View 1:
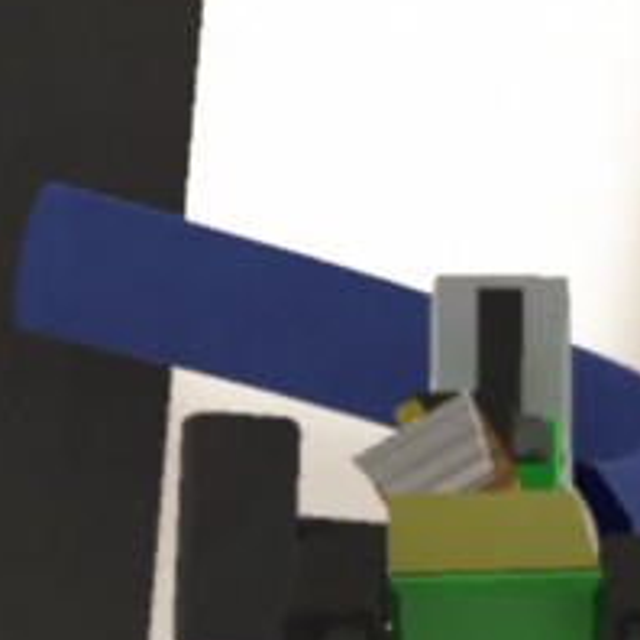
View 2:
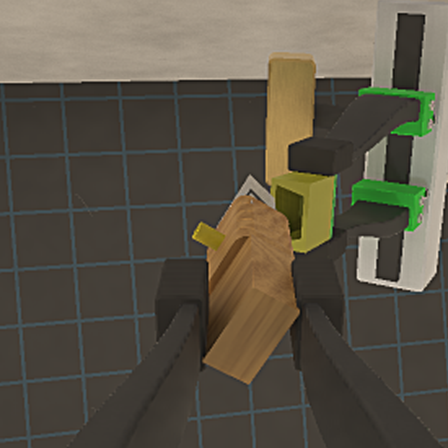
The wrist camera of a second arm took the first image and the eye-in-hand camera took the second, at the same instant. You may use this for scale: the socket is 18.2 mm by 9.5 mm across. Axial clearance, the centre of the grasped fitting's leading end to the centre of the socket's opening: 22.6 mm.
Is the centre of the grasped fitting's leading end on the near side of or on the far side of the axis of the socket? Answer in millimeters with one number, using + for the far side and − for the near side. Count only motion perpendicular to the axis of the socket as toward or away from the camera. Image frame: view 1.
-3.3

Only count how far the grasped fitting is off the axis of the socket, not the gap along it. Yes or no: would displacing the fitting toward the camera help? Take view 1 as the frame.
No

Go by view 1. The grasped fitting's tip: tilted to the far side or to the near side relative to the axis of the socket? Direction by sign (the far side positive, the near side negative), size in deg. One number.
-28.9

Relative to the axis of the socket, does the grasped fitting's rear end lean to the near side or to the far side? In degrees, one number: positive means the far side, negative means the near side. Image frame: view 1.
28.9

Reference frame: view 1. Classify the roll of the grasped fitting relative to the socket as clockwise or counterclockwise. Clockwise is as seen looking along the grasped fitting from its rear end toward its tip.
Clockwise
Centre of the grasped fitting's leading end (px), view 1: [425, 453]
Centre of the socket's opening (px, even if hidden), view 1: [481, 542]
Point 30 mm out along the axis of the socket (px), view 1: [465, 452]
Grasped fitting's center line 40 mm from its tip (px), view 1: [453, 487]
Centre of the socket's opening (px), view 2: [288, 215]
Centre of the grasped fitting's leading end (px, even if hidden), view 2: [247, 208]
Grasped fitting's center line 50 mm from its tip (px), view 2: [249, 288]
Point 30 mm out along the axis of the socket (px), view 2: [242, 235]
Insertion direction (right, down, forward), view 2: [0.37, -0.23, 0.90]
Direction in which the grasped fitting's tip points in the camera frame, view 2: [-0.10, -0.41, 0.91]
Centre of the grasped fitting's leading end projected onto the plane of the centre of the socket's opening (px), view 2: [281, 196]
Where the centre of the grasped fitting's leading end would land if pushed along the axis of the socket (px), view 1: [432, 522]
